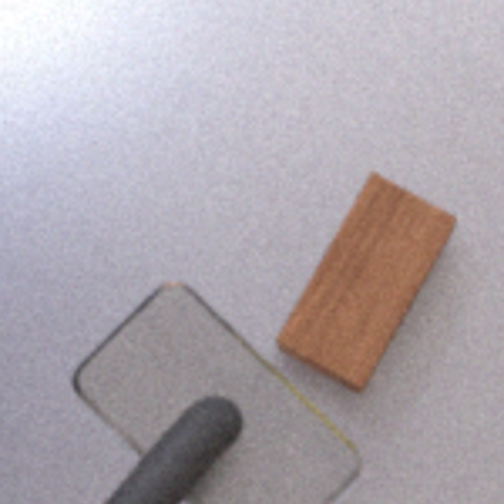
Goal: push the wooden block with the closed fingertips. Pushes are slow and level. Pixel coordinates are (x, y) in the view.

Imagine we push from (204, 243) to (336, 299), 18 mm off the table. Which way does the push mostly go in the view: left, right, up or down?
right

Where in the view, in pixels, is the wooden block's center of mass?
(366, 284)

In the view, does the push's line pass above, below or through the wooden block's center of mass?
Below it

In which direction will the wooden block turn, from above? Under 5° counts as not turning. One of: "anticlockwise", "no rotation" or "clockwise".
anticlockwise
